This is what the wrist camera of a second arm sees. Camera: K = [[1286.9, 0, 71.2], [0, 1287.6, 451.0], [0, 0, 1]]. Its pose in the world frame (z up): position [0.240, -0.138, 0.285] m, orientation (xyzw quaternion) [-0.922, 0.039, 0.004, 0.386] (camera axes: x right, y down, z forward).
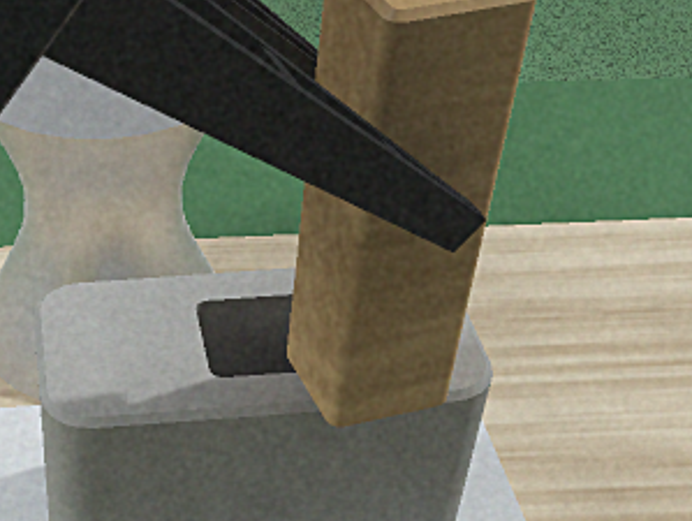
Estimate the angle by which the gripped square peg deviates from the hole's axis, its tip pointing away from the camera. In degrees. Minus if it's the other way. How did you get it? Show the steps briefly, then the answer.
Tip at [363, 380]
50 mm back along its center line: [407, 111]
If it were straight, that would be at [407, 111]
The difference has a component of 0.0 px closer to the camera
At about 3.66 px/mm, that's 0.0 / 3.66 = 0.0 mm
Its tail end leans asin(0.0 / 50) = 0° that way
=> 0

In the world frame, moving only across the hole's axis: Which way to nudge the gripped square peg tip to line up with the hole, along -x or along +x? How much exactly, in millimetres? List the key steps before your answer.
Move right ≈ -17.9 mm, along [0.96, -0.27, 0.00]
Move farther from the camera ≈ 9.5 mm, along [0.27, 0.96, 0.00]
x: -17.9 × 0.96 + 9.5 × 0.27 = -14.6 mm
=> 14.6 mm -x

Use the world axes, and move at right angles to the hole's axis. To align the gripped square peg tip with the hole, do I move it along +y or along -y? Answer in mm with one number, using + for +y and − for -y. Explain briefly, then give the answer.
Move right ≈ -17.9 mm, along [0.96, -0.27, 0.00]
Move farther from the camera ≈ 9.5 mm, along [0.27, 0.96, 0.00]
y: -17.9 × -0.27 + 9.5 × 0.96 = 14.0 mm
=> 14.0

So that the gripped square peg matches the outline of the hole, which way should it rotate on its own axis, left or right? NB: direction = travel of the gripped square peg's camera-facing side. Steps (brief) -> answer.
Across its tip, its midline runs from [311, 391] to [415, 369]
Matched to the hole, that would run from [308, 384] to [419, 376]
So it's rolled about 11° right
=> left

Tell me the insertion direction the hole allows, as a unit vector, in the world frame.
[0.00, 0.00, -1.00]

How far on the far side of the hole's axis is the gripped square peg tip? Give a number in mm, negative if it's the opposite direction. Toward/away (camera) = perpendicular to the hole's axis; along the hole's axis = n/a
-9.5

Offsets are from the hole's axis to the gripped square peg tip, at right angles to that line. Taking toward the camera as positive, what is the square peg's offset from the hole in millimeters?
9.5 mm

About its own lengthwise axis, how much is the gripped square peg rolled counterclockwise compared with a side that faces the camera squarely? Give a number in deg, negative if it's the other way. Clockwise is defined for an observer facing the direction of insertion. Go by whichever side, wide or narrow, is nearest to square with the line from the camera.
30

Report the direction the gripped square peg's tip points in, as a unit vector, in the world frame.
[0.00, 0.00, -1.00]

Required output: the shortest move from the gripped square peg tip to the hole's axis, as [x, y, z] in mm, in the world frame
[-14.6, 14.0, 0.0]
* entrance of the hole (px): [262, 334]
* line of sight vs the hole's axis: 51 deg
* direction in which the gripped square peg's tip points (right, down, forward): [0.04, 0.71, 0.70]
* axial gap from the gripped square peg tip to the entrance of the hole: 0.2 mm
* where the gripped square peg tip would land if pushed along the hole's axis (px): [363, 381]
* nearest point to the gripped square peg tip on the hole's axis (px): [262, 333]
